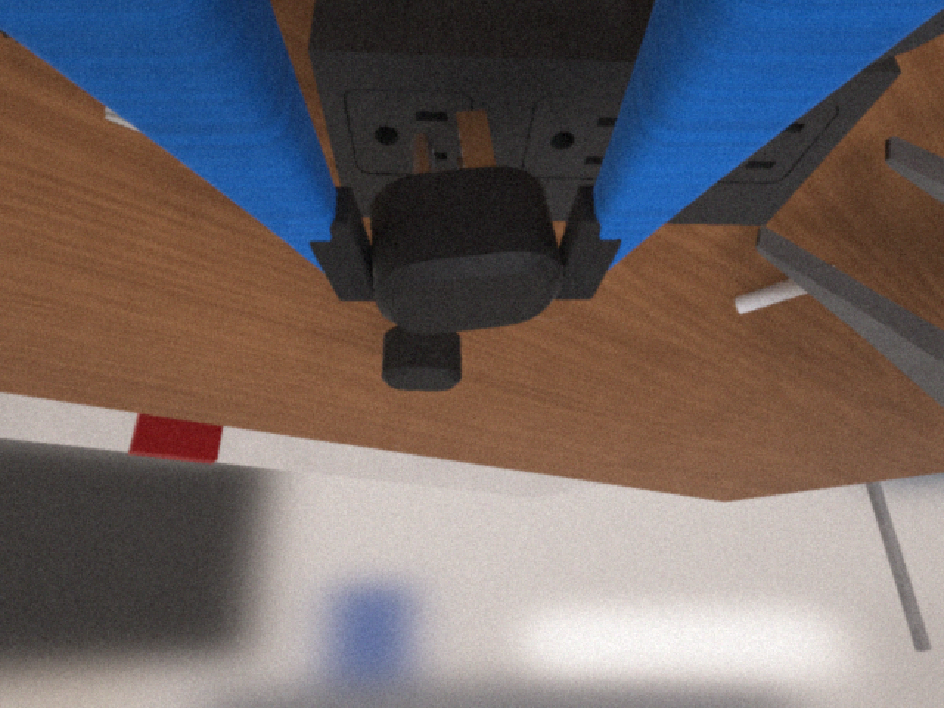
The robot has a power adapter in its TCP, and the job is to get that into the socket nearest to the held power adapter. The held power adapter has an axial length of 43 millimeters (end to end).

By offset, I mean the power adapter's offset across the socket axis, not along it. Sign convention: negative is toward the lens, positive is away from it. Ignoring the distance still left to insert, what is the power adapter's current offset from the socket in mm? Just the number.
-9.9
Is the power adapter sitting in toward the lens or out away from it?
in
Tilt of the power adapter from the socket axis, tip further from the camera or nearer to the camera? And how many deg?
Further, 1 deg
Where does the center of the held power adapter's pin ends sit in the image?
(447, 137)
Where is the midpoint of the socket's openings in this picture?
(411, 136)
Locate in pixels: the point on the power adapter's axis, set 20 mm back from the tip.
(457, 209)
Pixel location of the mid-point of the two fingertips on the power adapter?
(466, 285)
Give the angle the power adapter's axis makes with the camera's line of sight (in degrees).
44 deg
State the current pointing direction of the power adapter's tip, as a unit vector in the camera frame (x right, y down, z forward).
[-0.13, -0.91, 0.40]
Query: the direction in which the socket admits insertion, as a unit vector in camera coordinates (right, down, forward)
[-0.02, -0.92, 0.40]
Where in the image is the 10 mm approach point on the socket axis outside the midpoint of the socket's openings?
(410, 168)
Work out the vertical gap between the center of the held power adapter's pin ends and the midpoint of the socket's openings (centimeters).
0.97 cm
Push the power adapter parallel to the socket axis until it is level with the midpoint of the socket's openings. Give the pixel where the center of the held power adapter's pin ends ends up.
(447, 105)
